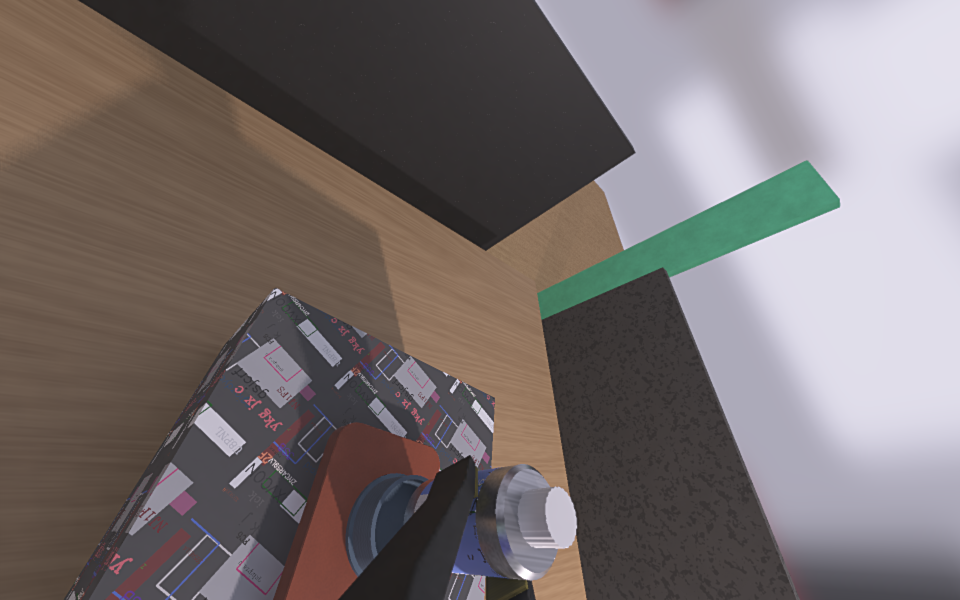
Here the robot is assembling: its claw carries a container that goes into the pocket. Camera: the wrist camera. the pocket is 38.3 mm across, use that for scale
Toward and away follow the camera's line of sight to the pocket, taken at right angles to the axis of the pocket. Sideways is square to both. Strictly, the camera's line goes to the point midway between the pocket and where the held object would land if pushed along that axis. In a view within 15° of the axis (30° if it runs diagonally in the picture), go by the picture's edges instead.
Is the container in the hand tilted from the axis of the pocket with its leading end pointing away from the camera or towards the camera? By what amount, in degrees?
Away, 2°
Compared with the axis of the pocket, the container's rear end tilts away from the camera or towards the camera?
Towards
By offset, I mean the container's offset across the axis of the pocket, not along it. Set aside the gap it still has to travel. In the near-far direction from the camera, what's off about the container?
It's too far from the camera.
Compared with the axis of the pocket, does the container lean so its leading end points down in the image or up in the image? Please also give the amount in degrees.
Down, 1°
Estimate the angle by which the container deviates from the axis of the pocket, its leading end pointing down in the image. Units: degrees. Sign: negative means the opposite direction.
1
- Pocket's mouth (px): (412, 525)
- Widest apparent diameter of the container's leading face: 81 px
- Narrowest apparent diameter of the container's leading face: 54 px
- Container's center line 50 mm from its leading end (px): (514, 518)
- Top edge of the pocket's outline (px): (415, 479)
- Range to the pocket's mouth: 19.2 cm
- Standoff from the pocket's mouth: 7.1 mm
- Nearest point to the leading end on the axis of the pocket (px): (421, 525)
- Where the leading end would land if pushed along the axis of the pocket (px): (424, 521)
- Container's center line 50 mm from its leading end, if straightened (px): (517, 520)
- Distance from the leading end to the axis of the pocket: 7.2 mm
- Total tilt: 2°
